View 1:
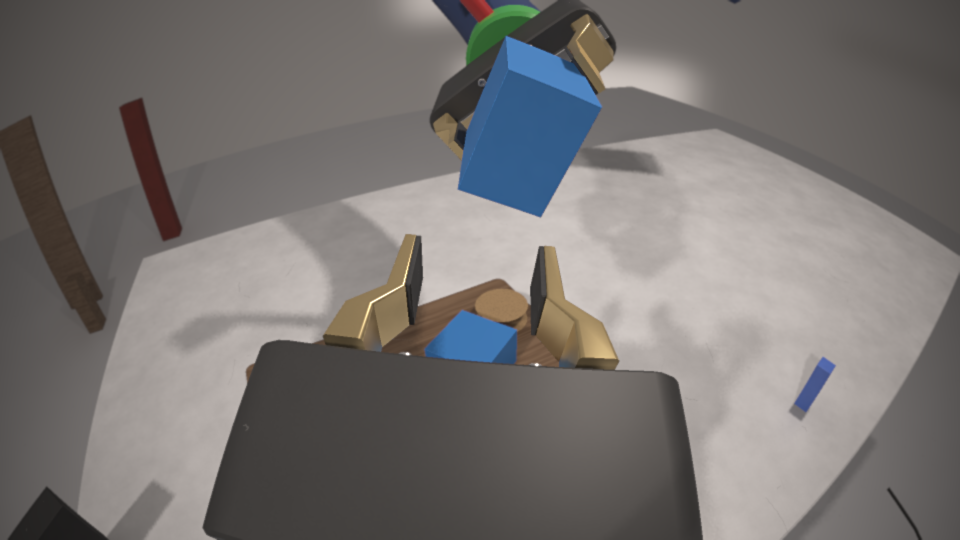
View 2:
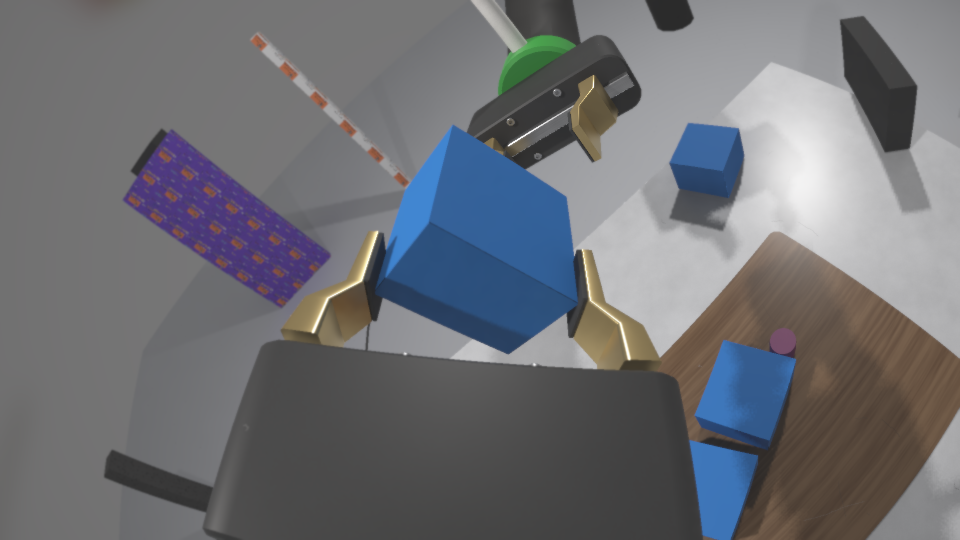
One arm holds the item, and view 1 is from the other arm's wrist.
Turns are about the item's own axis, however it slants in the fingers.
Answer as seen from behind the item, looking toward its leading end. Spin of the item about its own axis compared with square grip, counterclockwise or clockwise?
Clockwise
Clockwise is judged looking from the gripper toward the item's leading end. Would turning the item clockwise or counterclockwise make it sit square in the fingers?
Counterclockwise
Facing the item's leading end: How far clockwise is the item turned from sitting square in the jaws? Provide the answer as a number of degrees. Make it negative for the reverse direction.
-31
